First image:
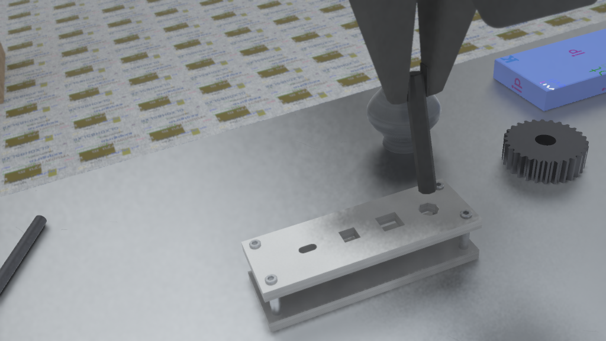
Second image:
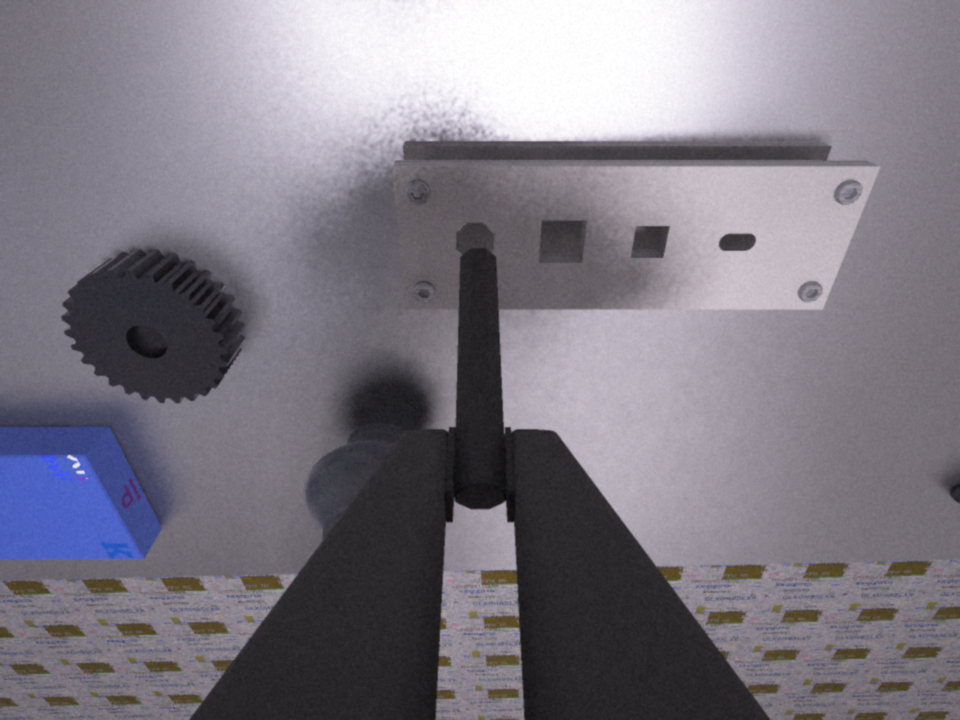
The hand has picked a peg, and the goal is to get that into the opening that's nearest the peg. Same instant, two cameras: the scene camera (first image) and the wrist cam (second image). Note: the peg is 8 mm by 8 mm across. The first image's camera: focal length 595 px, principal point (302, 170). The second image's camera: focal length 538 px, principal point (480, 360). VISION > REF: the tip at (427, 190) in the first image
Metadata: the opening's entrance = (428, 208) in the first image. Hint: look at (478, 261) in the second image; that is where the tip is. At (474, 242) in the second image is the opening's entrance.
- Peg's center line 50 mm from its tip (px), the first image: (415, 89)
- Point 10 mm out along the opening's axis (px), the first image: (429, 192)
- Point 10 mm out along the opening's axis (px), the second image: (474, 259)
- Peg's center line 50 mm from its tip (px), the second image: (479, 455)
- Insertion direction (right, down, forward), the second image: [0.00, -0.56, 0.83]
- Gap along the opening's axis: 11.3 mm
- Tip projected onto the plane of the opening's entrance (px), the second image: (478, 242)
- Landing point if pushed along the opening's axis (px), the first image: (427, 209)

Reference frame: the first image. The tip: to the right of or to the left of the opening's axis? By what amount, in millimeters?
Left, 0.7 mm

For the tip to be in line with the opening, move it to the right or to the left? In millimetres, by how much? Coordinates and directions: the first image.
Right, 0.7 mm

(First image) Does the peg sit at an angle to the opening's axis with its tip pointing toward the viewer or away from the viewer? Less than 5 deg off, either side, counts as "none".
Toward

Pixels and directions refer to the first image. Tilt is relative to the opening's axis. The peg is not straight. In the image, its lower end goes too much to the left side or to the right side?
right
